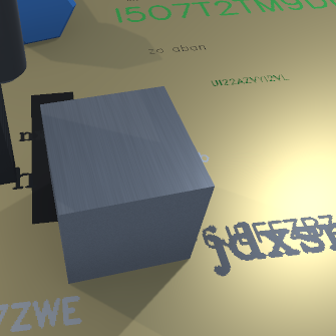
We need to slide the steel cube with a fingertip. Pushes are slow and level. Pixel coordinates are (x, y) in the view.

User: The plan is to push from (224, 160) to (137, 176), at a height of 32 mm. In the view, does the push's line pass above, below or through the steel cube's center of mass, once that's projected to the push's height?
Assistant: Through it

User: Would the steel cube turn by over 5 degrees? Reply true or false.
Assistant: false
